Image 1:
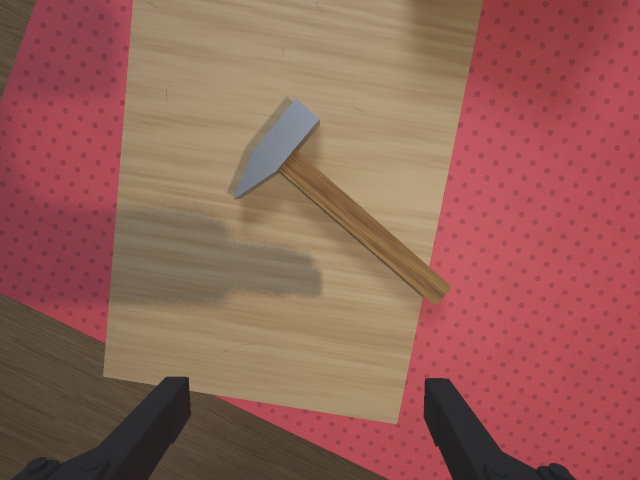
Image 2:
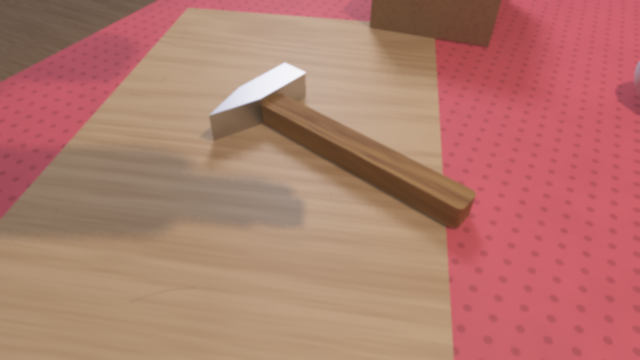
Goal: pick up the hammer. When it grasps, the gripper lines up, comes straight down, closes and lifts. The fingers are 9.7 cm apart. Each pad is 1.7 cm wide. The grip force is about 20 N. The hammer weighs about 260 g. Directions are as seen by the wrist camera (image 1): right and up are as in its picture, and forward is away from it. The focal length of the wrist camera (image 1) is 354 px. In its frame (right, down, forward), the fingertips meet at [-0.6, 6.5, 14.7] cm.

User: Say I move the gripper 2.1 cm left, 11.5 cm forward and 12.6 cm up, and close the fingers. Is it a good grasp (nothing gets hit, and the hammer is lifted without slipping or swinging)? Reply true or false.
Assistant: true

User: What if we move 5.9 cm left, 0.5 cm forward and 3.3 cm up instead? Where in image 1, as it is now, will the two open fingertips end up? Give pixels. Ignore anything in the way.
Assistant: [58, 314] and [282, 314]

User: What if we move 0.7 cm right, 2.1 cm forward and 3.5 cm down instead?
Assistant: [220, 449] and [425, 451]
